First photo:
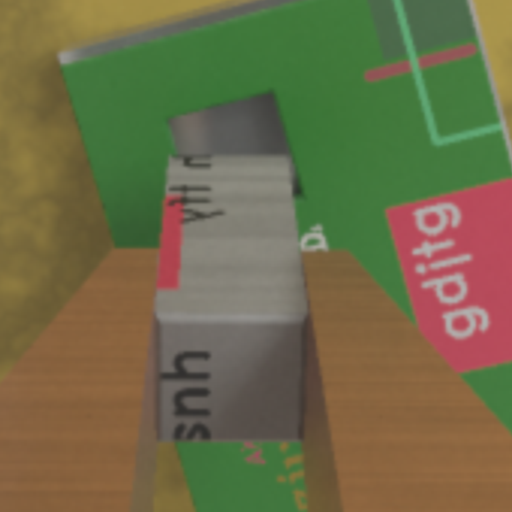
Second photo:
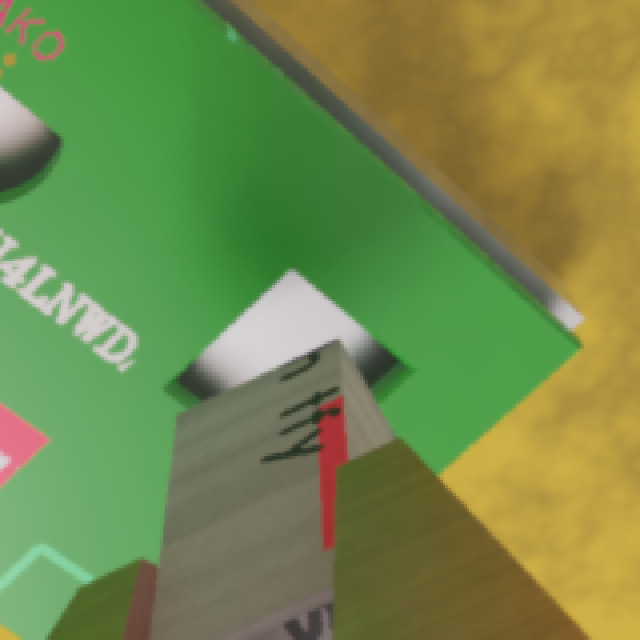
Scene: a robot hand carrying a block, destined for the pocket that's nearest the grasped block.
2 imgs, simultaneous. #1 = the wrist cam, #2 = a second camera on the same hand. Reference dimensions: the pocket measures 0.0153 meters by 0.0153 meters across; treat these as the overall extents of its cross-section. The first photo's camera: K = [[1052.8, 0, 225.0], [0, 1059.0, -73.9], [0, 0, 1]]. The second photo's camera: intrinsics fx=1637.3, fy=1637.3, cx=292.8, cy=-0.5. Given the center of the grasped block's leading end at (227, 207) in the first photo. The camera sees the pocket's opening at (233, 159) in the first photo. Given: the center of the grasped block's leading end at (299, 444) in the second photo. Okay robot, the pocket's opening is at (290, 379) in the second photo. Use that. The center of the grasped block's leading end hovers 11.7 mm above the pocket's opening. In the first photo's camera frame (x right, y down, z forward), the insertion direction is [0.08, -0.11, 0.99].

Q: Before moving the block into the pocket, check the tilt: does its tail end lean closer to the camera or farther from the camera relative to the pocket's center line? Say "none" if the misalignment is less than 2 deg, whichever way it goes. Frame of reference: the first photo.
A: farther

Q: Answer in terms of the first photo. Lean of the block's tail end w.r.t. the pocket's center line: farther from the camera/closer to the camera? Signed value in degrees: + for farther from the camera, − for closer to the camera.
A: +8.2

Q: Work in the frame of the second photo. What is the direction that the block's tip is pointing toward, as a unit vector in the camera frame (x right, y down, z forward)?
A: [-0.01, -0.27, 0.96]

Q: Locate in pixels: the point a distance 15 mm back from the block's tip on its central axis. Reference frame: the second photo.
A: (302, 553)

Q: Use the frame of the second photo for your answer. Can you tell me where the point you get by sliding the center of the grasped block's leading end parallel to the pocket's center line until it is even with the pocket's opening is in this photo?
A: (279, 362)

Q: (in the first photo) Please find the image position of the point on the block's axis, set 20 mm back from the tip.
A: (229, 304)

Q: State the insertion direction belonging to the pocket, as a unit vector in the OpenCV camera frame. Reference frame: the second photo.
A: [-0.15, -0.36, 0.92]

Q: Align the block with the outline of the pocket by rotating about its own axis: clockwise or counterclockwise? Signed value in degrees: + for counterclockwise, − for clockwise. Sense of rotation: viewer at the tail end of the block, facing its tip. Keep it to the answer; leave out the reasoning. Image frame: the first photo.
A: +16.8

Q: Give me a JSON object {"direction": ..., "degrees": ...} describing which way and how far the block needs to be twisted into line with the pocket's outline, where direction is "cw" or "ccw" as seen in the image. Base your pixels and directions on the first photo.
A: {"direction": "ccw", "degrees": 16.8}

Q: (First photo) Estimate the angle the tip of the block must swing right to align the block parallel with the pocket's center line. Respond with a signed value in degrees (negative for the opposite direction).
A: +6.3

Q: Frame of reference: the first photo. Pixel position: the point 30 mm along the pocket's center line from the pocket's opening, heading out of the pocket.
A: (215, 251)

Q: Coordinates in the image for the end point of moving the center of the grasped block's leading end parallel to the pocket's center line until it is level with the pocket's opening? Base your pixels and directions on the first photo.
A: (234, 174)

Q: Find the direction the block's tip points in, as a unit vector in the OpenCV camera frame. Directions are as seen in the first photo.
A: [-0.01, -0.27, 0.96]

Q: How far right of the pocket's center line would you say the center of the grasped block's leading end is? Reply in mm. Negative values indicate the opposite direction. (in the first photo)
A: +0.5

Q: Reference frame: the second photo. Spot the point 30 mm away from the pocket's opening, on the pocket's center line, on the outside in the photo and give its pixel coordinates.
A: (354, 619)

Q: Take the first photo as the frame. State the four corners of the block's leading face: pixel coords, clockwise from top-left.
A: (174, 158), (282, 158), (280, 254), (174, 254)

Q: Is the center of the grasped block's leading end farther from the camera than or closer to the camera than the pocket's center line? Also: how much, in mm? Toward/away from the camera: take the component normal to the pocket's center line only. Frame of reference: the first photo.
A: 2.1 mm farther

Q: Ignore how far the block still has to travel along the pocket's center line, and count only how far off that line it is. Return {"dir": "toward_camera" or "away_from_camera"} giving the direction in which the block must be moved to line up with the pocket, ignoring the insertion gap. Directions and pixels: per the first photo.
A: {"dir": "toward_camera"}

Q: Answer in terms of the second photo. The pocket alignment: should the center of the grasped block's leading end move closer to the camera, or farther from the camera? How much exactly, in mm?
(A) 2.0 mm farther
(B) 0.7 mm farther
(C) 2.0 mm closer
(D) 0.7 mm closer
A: A

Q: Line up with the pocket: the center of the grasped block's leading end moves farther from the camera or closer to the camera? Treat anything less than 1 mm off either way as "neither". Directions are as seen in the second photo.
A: farther
